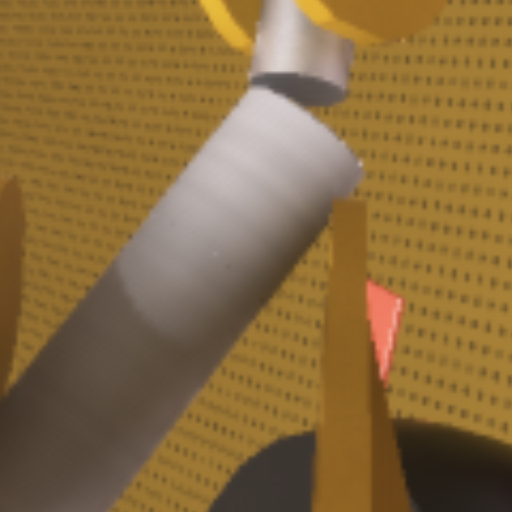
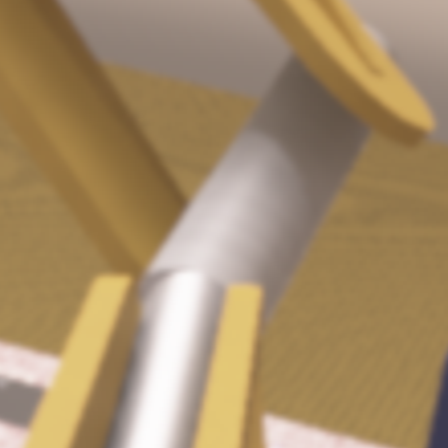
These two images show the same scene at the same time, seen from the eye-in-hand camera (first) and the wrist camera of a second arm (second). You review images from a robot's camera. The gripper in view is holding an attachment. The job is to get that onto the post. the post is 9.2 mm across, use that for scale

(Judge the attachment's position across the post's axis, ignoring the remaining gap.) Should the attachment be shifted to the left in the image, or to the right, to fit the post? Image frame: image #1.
It should be shifted to the left.
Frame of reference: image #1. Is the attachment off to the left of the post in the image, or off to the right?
It's off to the right.
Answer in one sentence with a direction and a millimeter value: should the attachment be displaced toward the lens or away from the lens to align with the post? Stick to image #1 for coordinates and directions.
It should be displaced 1.6 mm toward the lens.
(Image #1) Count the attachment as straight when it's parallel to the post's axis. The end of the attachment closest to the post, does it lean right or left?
It leans right.
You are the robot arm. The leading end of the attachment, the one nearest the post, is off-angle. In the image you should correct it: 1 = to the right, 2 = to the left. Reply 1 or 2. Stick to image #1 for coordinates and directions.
2
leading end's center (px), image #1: (308,131)
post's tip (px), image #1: (297,90)
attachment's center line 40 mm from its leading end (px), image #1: (20,498)
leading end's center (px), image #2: (196,316)
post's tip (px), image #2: (190,313)
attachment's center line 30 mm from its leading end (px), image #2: (308,129)
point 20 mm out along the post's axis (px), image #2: (210,224)
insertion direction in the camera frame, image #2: [0.02, 0.34, -0.94]
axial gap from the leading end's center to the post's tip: 0.32 cm
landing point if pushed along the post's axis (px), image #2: (192,332)
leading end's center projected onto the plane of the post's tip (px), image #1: (313,98)
